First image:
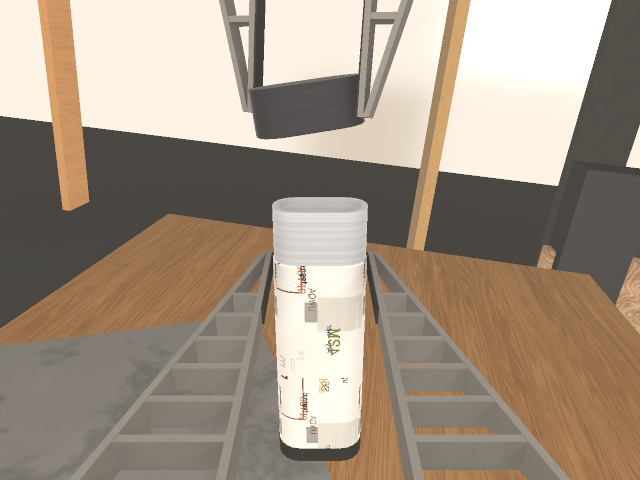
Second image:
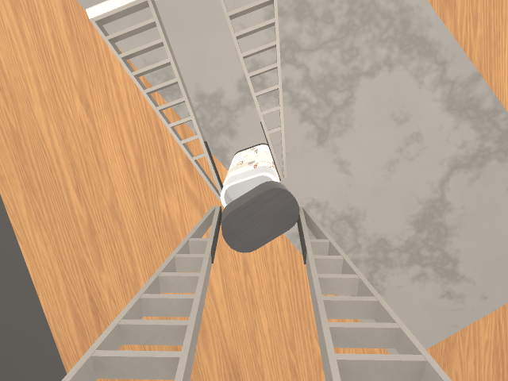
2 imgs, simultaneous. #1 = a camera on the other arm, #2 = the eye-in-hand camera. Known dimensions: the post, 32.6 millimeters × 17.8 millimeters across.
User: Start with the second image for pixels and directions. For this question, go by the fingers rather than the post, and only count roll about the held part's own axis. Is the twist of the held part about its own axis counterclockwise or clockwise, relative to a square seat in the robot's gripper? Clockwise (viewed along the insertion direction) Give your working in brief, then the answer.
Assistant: Across its leading end, its midline runs from (224, 230) to (289, 191)
Square in the fingers, that would run from (218, 212) to (294, 210)
So it's rolled about 31° counterclockwise
=> counterclockwise

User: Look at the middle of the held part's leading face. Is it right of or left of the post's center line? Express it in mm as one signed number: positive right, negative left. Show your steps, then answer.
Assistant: Leading end at (256, 211), post at (250, 193)
Gap along the axis ≈ 25.1 mm
Pushed straight on, it lands at (257, 196)
Its miss has a component of 7.1 px right
Scale that way ≈ 1.86 px/mm
Offset = 7.1 / 1.86 = 3.8 mm
=> 3.8

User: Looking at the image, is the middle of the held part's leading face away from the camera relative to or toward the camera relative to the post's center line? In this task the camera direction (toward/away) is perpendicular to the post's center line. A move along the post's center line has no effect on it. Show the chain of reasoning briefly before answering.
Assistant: The second image: leading end at (256, 211), post at (250, 193)
The first image: leading end at (310, 129), post at (320, 204)
Let g be the gap along the axis, d the offset away from the second image's camera, and s the offset to the right in the second image
s ≈ 3.8 mm
In the second image it looks 7.9 mm out along the axis: 0.27 g + 0.96 d - 0.03 s = 7.9
In the first image it looks 24.7 mm out along the axis: 0.95 g + 0.28 d + 0.12 s = 24.7
Solving: g = 25.1 mm, d = 1.3 mm
=> away

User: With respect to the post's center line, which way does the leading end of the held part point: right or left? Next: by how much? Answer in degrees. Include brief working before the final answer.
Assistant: Leading end at (256, 211)
10 mm back along its center line: (259, 217)
If it were straight, that would be at (256, 218)
The difference has a component of 2.7 px right
At about 2.24 px/mm, that's 2.7 / 2.24 = 1.2 mm
Its rear end leans asin(1.2 / 10) = 7° that way, so its leading end points left
=> left, 7°

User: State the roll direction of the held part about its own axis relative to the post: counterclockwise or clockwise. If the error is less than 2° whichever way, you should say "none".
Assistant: counterclockwise

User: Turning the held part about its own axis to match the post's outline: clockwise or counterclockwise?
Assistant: clockwise

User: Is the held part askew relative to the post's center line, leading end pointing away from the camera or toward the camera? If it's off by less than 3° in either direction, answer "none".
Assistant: none

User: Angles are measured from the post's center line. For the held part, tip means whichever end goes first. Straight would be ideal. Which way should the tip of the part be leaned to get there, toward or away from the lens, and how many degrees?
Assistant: Toward the lens, 2°
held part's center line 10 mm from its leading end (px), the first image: (306, 97)
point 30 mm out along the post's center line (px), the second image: (248, 211)
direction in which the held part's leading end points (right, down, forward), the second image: [-0.11, -0.23, 0.97]
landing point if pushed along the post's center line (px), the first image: (311, 202)

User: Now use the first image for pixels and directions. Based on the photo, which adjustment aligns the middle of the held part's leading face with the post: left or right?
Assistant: right

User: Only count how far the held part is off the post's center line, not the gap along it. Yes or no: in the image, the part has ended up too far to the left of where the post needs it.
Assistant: Yes

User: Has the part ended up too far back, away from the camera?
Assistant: Yes

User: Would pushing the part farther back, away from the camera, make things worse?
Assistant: Yes
